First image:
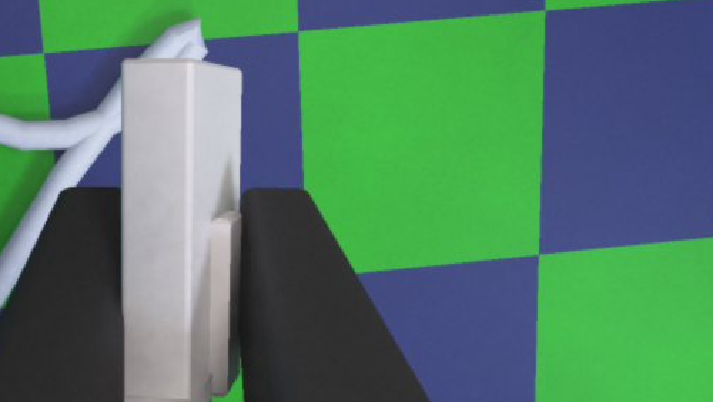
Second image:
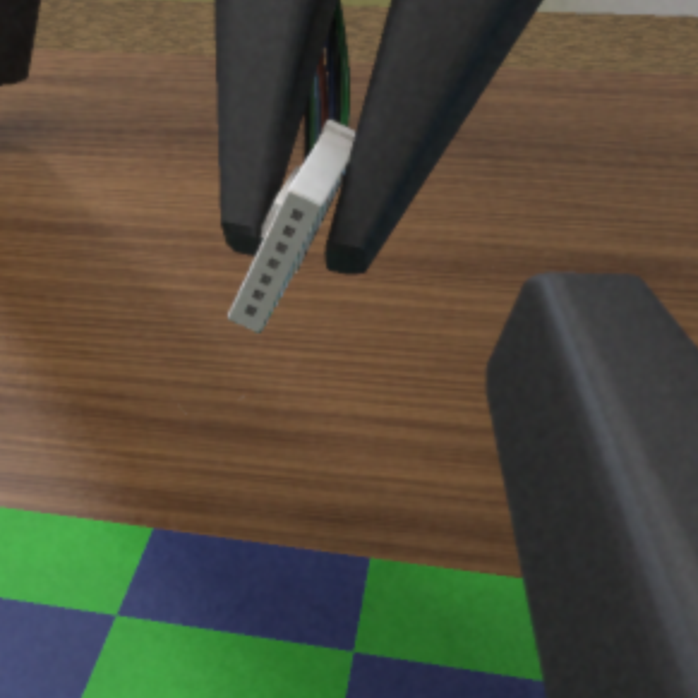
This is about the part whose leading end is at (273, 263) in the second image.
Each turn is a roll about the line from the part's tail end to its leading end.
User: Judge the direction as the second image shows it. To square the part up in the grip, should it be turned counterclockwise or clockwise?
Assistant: counterclockwise

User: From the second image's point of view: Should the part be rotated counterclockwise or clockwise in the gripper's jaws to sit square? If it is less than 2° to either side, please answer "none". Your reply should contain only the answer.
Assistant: counterclockwise

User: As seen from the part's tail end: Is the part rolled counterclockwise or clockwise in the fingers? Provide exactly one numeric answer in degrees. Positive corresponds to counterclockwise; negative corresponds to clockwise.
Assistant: 16

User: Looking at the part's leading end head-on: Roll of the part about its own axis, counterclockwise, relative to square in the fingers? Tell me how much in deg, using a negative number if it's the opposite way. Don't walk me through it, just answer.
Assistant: -16
